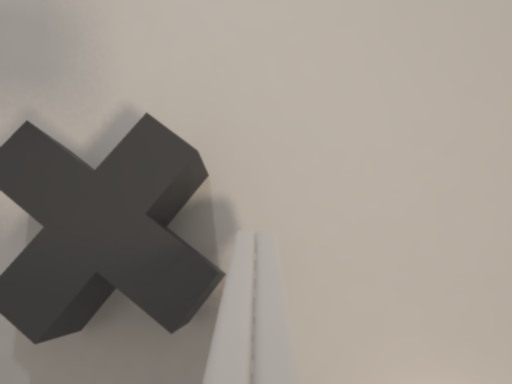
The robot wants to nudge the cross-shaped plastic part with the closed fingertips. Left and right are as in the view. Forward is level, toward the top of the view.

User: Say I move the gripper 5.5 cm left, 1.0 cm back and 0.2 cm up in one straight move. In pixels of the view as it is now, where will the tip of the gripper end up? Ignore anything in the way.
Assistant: (58, 276)

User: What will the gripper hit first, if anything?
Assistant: The cross-shaped plastic part
